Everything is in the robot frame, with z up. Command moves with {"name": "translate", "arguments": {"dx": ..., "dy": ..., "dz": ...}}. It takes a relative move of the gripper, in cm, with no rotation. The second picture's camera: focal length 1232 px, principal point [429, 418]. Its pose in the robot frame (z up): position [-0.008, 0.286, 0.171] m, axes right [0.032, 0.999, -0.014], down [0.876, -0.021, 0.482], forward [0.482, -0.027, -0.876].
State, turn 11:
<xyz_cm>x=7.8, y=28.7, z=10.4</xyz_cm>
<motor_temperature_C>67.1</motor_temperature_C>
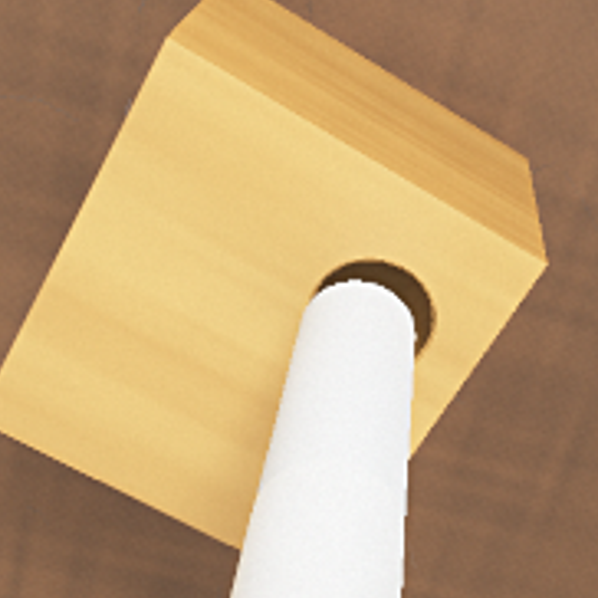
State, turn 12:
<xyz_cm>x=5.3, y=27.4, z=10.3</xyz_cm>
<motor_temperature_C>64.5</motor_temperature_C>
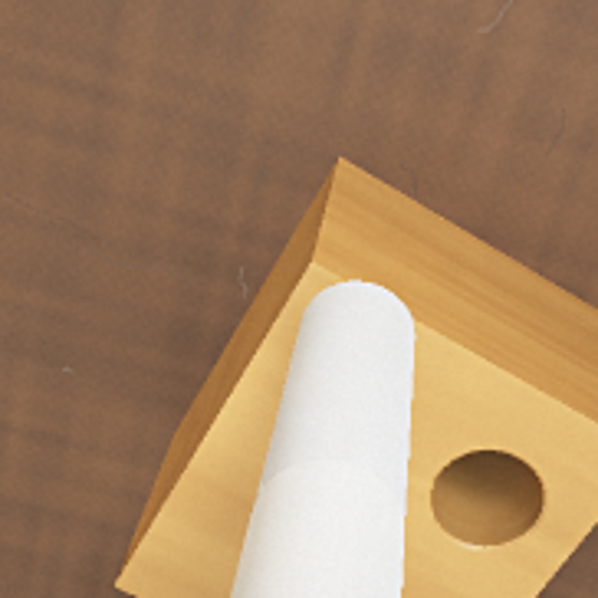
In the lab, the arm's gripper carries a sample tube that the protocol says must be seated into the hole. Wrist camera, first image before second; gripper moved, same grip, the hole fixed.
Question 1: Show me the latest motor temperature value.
64.5 C
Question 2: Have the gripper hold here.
{"name": "translate", "arguments": {"dx": 0.0, "dy": 0.0, "dz": 0.0}}
